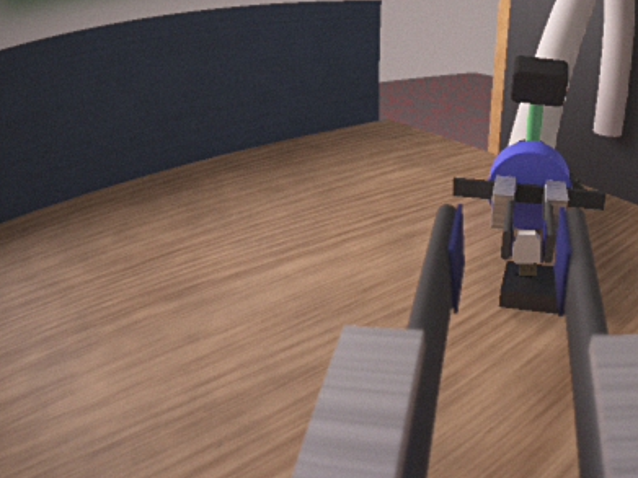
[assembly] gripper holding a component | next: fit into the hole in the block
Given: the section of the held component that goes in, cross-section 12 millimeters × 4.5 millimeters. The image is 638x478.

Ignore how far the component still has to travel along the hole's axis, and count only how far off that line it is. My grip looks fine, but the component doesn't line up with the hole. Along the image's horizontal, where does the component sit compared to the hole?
To the right of it.
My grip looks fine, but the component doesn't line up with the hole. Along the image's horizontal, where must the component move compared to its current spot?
To the left of it.
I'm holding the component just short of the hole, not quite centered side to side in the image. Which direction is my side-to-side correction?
Leftward.
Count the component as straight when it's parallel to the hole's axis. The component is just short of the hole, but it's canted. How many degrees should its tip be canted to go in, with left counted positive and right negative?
+7°
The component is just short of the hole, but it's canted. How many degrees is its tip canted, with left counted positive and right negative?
-7°
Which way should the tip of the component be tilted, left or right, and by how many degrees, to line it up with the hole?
Left, 7 degrees
